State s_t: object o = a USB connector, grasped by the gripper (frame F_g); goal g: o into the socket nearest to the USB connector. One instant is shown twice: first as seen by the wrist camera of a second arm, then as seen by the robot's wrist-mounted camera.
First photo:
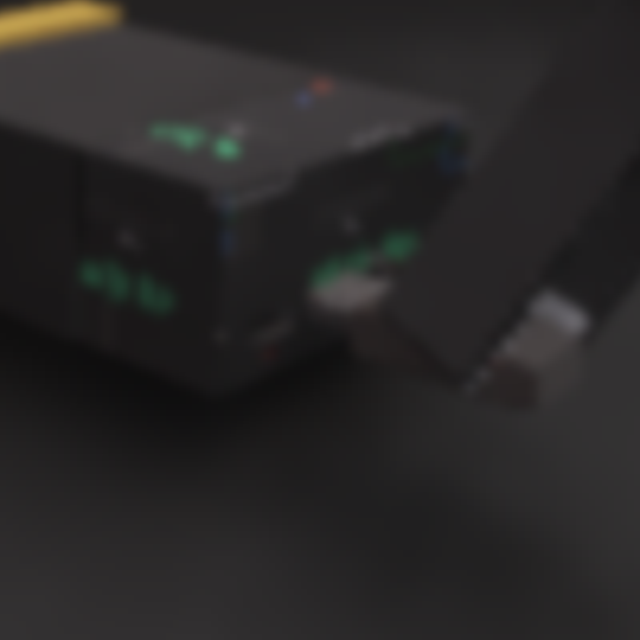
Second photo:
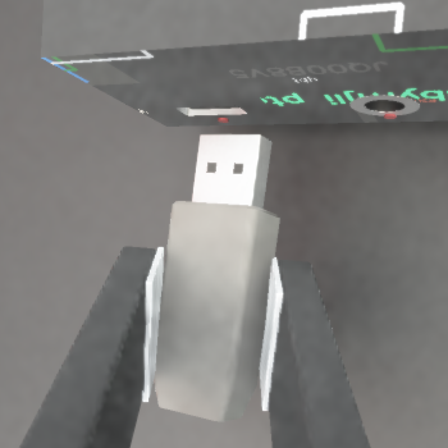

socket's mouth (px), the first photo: (272, 324)
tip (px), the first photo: (327, 294)
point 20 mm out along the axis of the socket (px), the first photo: (362, 357)
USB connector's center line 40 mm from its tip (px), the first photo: (517, 359)
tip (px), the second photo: (235, 137)
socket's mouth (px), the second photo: (211, 110)
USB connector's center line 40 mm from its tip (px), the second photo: (205, 367)
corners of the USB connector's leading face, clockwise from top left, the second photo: (199, 133), (260, 133), (272, 141), (213, 140)
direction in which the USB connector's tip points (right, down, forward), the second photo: [0.13, -0.99, -0.09]
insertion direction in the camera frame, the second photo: [0.08, -0.99, -0.10]
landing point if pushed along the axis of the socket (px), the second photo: (238, 100)
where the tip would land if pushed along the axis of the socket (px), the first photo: (300, 285)
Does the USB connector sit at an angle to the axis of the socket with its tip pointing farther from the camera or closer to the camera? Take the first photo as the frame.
farther
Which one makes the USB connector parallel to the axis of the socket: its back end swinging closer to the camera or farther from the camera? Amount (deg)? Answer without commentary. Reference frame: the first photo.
farther, 2.9°
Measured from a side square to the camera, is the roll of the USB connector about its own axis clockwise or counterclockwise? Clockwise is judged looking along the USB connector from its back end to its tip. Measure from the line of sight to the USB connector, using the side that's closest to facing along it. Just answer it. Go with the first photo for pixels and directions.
counterclockwise
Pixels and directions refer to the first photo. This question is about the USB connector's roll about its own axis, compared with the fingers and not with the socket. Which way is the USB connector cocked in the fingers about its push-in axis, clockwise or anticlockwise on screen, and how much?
anticlockwise, 31.6°
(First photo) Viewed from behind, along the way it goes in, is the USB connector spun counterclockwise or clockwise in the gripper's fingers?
counterclockwise
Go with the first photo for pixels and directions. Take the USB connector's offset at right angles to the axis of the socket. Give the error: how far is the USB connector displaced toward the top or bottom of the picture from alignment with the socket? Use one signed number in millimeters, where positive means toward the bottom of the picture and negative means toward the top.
-8.5 mm
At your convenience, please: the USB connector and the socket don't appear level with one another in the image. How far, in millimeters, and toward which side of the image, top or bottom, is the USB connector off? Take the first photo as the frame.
Toward the top, 8.5 mm
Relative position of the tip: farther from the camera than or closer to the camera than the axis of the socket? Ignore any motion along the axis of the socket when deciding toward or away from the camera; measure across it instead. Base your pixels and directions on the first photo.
farther
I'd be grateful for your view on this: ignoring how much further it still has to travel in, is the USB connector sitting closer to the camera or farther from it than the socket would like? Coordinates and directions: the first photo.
farther
